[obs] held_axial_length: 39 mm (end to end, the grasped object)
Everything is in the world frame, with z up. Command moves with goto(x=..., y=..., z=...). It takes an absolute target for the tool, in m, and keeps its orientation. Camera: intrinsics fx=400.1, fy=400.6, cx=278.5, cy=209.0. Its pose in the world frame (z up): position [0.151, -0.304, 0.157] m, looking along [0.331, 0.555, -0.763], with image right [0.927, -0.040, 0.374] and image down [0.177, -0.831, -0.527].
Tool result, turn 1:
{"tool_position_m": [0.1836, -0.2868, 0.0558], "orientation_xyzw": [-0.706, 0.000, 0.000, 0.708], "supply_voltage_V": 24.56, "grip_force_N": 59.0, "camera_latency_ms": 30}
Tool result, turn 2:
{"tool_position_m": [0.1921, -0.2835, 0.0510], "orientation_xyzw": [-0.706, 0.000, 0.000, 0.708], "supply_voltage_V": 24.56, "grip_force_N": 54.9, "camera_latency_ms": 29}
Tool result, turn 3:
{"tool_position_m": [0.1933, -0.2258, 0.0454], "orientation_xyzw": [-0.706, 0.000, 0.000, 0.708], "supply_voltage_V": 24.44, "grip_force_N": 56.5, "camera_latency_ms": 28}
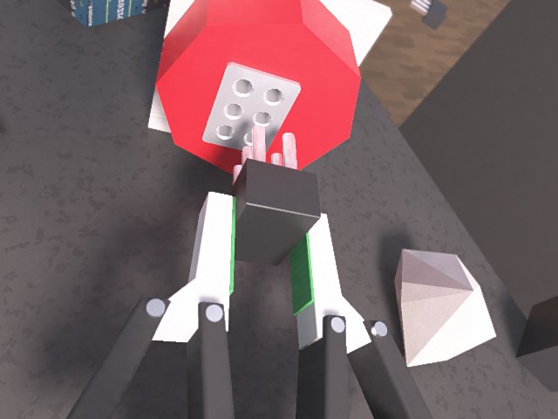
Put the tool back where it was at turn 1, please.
goto(x=0.1836, y=-0.2868, z=0.0558)
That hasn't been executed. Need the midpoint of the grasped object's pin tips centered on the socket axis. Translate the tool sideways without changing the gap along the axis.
goto(x=0.1853, y=-0.2258, z=0.0516)
